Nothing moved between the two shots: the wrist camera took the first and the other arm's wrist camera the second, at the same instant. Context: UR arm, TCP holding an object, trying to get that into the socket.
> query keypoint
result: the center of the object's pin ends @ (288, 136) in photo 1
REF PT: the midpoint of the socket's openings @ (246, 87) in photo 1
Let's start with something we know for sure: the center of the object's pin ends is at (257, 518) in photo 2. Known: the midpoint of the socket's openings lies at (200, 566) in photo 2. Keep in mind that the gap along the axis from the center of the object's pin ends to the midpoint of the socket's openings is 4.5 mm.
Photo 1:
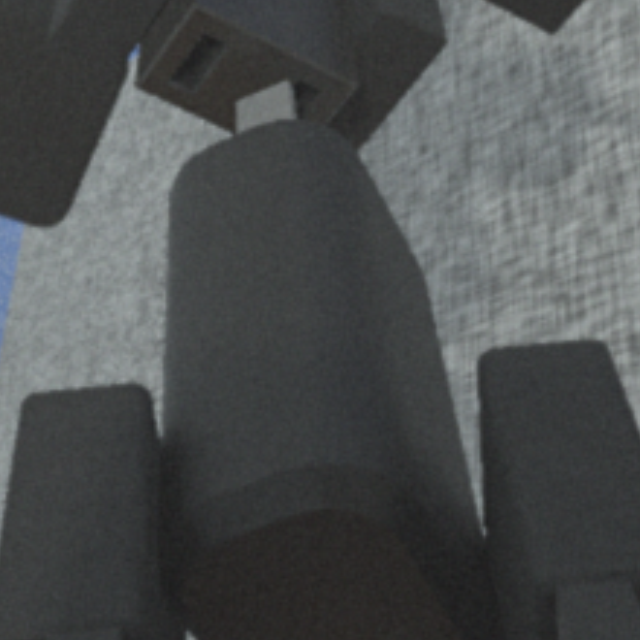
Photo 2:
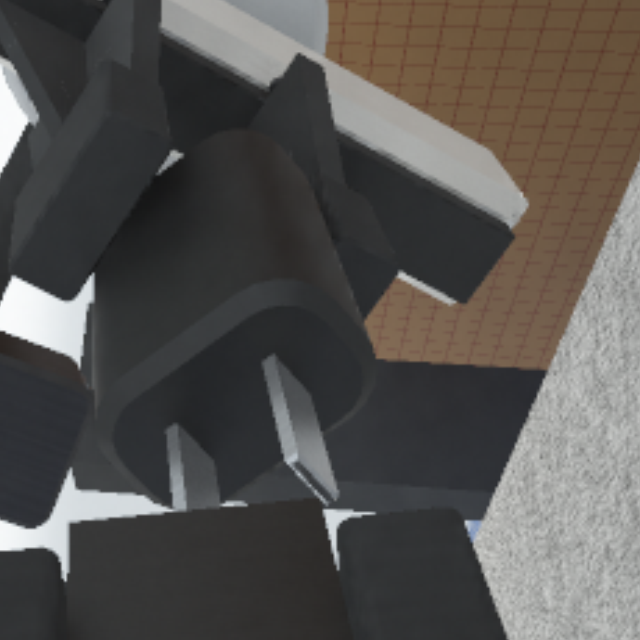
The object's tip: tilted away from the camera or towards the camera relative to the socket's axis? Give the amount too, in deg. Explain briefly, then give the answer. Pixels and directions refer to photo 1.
If it were straight, the object would be seen about 42° from end-on
It's seen about 37° from end-on
Its back end leans 42 - 37 = 5° towards the camera, so its tip points away from the camera
Final answer: 5° away

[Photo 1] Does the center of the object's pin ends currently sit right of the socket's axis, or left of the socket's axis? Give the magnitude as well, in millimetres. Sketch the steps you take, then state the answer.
Tip at (288, 136), socket at (246, 87)
Gap along the axis ≈ 4.5 mm
Pushed straight in, it lands at (287, 109)
Its miss has a component of 41.3 px right
Scale that way ≈ 8.66 px/mm
Offset = 41.3 / 8.66 = 4.8 mm
Final answer: 4.8 mm right

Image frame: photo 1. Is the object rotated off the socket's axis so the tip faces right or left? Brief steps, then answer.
Tip at (288, 136)
50 mm back along its center line: (331, 556)
If it were straight, that would be at (306, 590)
The difference has a component of 25.1 px right
At about 13.16 px/mm, that's 25.1 / 13.16 = 1.9 mm
Its back end leans asin(1.9 / 50) = 2° that way, so its tip points left
Final answer: left

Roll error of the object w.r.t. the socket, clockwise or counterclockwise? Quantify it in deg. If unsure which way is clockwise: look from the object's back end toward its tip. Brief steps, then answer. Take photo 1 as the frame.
Across its tip, its midline runs from (263, 147) to (314, 125)
Matched to the socket, that would run from (274, 156) to (303, 116)
So it's rolled about 33° clockwise
Final answer: 33° clockwise

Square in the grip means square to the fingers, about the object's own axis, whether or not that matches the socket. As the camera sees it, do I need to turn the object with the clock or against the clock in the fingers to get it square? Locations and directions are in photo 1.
with

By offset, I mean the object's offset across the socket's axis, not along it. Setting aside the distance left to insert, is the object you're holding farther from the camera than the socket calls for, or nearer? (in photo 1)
Farther

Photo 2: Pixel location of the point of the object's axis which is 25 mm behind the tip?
(227, 357)

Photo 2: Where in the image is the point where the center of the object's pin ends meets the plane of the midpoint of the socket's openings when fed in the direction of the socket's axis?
(264, 559)

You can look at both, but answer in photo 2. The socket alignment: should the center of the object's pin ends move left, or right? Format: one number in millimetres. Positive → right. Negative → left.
-5.7

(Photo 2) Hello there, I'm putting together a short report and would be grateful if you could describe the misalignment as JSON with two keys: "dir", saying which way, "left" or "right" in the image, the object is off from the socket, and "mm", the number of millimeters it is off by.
{"dir": "right", "mm": 5.7}
